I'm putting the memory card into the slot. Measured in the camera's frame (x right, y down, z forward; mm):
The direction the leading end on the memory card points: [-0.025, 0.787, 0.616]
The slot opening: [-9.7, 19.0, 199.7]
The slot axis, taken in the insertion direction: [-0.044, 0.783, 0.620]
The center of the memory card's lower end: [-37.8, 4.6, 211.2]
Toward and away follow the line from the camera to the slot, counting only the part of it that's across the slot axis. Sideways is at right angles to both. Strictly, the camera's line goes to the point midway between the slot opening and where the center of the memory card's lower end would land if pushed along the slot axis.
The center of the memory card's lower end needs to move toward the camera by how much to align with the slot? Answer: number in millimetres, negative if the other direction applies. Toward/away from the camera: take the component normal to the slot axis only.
+21.1
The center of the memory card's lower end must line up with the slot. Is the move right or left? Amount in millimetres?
right, 26.0 mm
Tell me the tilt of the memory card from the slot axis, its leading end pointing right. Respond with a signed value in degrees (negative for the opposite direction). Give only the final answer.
+1
